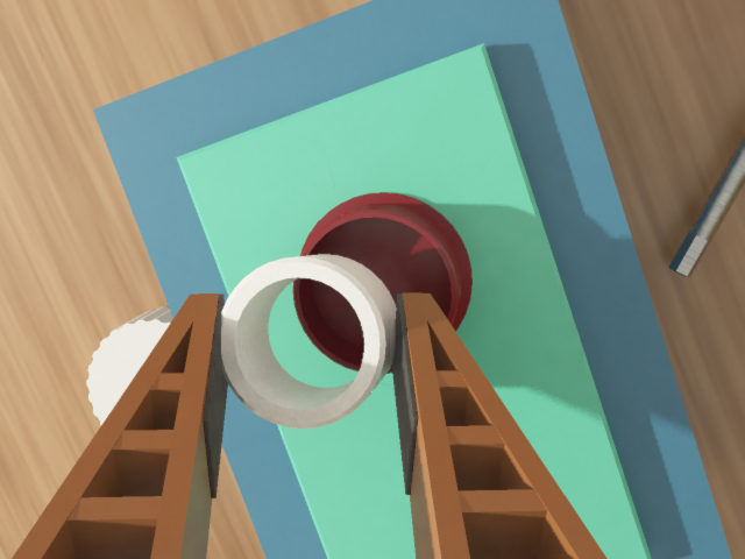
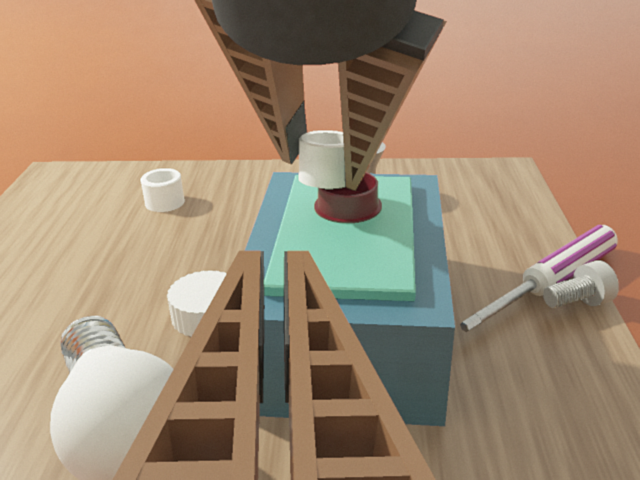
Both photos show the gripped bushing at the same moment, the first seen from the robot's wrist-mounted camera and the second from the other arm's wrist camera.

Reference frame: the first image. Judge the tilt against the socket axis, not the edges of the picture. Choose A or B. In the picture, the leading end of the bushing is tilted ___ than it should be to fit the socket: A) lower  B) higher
A
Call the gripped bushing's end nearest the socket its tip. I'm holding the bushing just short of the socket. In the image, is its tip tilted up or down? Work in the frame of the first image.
Down
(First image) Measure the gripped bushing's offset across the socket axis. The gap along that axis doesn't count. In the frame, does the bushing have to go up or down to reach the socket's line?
It has to go up in the frame.
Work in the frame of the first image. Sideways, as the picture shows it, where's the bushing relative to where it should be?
Too far left
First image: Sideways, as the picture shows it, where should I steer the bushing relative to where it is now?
Further right
